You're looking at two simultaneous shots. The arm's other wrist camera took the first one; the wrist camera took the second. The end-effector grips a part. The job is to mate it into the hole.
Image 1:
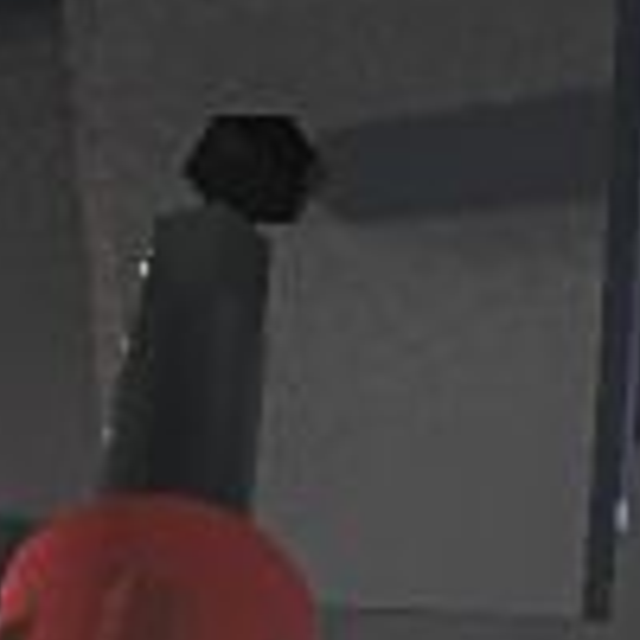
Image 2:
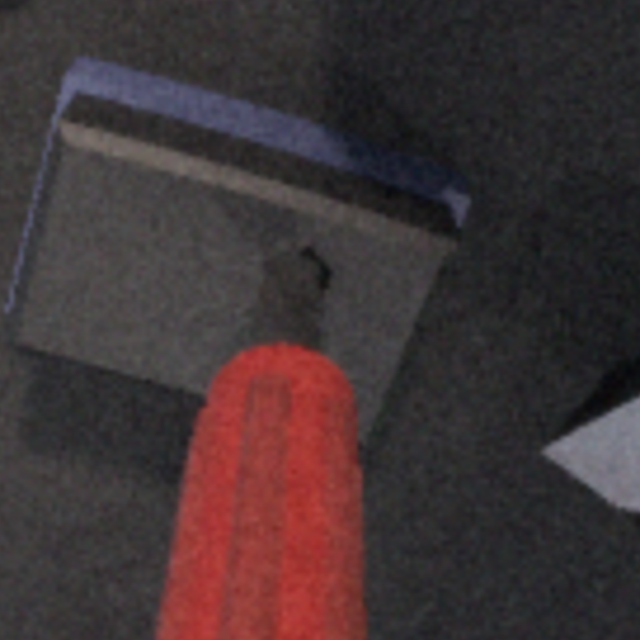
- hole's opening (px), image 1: [255, 170]
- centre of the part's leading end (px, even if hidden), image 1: [208, 253]
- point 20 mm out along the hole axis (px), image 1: [235, 352]
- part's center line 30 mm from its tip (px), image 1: [164, 575]
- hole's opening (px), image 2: [300, 276]
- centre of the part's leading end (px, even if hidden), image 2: [290, 276]
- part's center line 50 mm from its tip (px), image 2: [274, 506]
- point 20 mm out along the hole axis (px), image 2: [296, 346]
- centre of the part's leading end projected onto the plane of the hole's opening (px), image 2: [292, 255]
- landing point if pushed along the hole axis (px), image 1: [215, 196]
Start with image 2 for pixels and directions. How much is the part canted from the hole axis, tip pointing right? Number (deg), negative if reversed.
0
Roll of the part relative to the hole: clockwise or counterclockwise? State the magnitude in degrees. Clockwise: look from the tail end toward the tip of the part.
counterclockwise, 17°
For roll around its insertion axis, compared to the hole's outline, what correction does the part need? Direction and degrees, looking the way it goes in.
Clockwise 17°
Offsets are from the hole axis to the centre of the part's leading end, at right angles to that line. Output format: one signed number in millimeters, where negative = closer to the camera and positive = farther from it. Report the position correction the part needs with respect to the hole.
3
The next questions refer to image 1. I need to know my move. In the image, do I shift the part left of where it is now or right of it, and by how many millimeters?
Right of it, 2 mm
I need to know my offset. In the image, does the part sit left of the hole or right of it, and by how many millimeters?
Left of it, 2 mm
